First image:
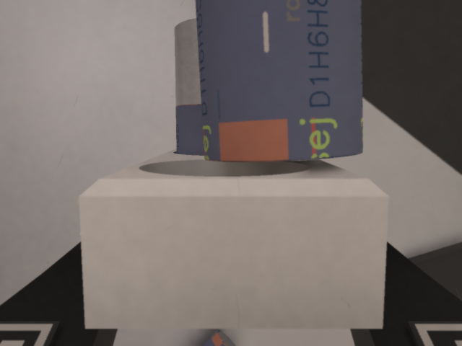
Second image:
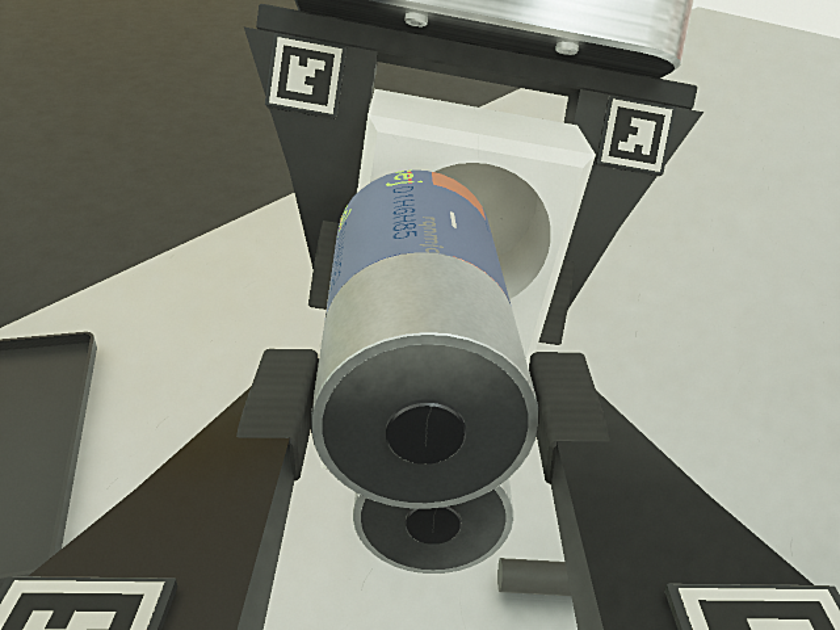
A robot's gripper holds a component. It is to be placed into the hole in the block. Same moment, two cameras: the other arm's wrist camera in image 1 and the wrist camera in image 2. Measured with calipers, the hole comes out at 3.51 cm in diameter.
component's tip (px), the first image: [281, 156]
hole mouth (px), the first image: [224, 166]
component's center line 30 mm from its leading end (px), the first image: [276, 9]
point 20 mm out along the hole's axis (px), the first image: [224, 68]
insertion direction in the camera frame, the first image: [0.00, 0.99, 0.12]
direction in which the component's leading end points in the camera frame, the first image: [0.05, 0.99, 0.11]
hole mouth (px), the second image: [470, 240]
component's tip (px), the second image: [414, 242]
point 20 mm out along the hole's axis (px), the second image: [475, 283]
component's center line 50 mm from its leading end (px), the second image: [422, 383]
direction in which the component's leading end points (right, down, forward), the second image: [-0.04, -0.53, 0.85]
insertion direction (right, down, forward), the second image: [0.01, -0.51, 0.86]
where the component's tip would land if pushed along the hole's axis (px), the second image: [414, 238]
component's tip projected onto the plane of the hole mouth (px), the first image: [281, 165]
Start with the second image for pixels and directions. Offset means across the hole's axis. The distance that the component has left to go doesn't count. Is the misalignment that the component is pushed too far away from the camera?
No
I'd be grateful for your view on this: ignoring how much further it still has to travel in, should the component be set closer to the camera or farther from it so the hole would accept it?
farther
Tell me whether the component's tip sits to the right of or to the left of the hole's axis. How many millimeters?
left, 12.2 mm
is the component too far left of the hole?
yes
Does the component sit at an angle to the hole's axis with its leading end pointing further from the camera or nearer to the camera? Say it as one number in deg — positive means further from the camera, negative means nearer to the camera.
-1.4
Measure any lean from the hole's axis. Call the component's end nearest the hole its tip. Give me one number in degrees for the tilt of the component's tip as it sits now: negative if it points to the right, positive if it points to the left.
+2.5°
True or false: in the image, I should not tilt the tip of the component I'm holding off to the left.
True
